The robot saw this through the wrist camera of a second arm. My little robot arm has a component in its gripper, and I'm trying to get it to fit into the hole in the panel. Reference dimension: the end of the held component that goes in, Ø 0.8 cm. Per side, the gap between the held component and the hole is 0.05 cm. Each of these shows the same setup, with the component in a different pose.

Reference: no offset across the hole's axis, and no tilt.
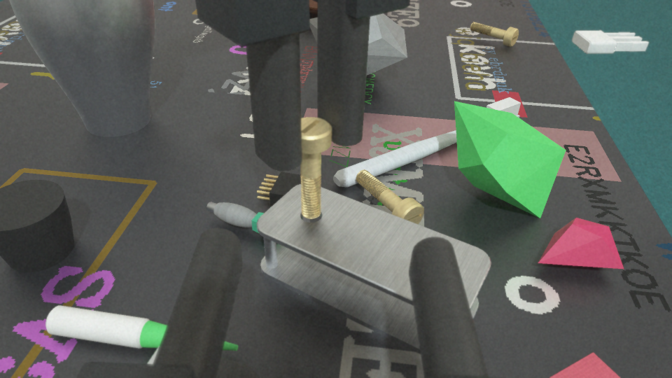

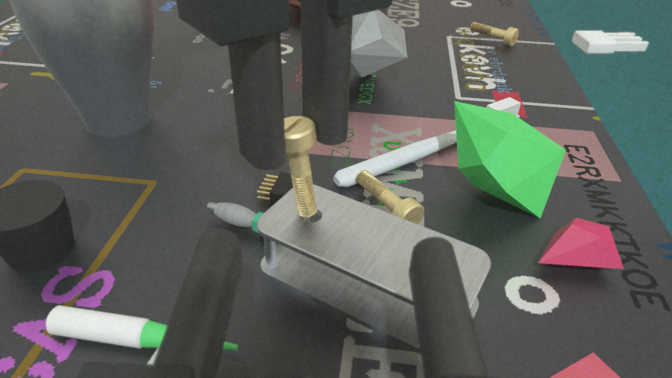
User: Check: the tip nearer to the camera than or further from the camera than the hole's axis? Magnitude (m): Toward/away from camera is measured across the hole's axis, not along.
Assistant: 0.0007 m further
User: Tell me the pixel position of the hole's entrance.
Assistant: [311, 215]
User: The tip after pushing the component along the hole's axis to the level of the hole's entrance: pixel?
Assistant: [307, 214]
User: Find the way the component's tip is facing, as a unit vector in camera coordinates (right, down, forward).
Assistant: [0.09, 0.79, 0.61]
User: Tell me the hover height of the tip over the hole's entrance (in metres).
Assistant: 0.0015

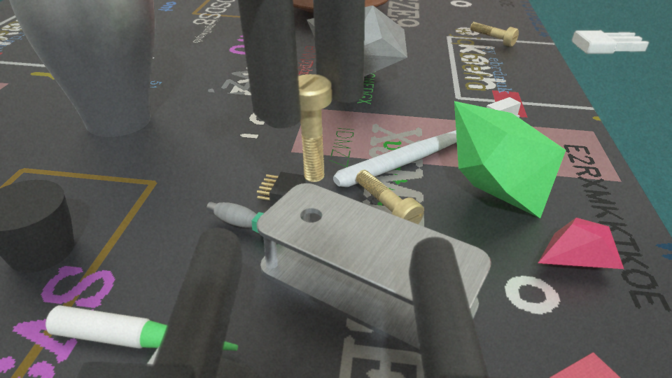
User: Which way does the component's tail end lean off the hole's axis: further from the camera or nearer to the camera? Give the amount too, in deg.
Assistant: 0.9° nearer
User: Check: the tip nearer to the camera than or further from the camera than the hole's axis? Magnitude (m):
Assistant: 0.0049 m further
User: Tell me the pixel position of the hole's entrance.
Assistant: [311, 215]
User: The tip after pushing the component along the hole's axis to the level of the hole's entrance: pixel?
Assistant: [314, 207]
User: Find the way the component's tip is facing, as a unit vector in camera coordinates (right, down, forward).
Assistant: [0.02, 0.78, 0.62]
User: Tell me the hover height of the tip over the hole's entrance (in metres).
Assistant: 0.0161

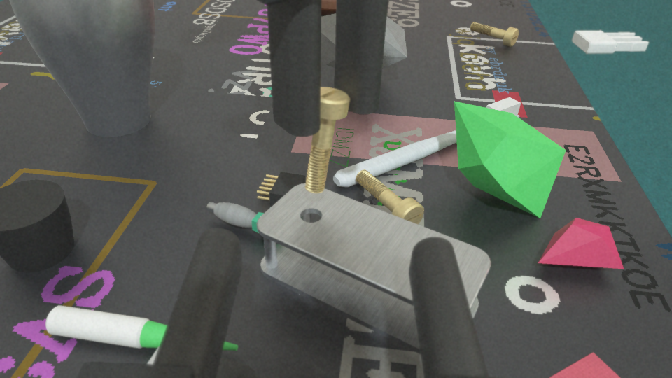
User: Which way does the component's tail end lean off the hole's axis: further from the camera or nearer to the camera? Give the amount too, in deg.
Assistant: 6.3° further
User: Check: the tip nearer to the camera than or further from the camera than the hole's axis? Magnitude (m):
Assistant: 0.0044 m further
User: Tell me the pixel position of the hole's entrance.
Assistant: [311, 215]
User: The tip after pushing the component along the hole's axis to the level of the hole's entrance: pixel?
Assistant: [314, 208]
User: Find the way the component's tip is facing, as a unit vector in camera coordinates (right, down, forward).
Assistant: [-0.16, 0.85, 0.51]
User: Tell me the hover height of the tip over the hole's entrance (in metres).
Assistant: 0.0103

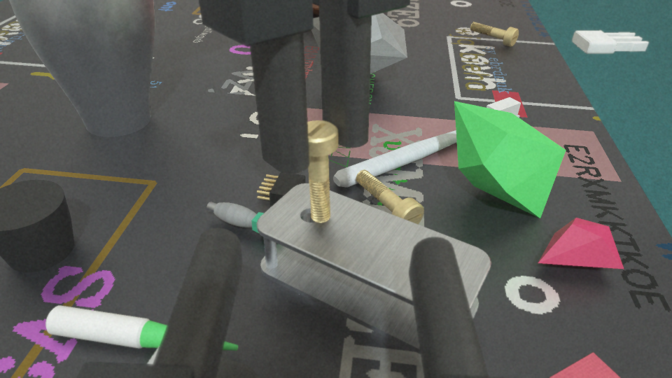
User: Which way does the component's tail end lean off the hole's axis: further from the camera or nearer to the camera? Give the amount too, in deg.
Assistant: 1.4° further
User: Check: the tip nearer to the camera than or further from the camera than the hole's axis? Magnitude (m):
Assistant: 0.0014 m nearer
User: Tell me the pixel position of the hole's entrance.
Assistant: [311, 215]
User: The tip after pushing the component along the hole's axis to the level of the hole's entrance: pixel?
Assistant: [320, 217]
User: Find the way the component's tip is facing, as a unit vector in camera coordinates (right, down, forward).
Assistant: [0.02, 0.81, 0.59]
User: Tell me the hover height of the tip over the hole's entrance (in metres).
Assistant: 0.0003

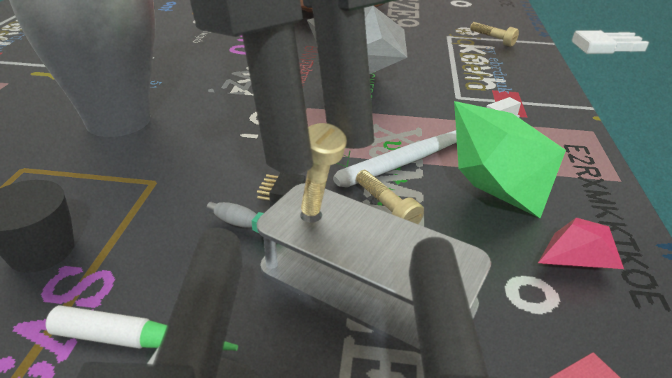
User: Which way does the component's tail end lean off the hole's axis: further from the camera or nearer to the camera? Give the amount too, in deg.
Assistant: 11.2° nearer
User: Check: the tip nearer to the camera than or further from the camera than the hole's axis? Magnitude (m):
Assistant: 0.0015 m further
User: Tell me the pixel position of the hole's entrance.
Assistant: [311, 215]
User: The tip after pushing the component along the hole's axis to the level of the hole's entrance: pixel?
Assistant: [310, 212]
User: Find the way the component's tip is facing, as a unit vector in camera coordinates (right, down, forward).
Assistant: [-0.17, 0.66, 0.74]
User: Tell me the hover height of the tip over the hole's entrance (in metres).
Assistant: 0.0021
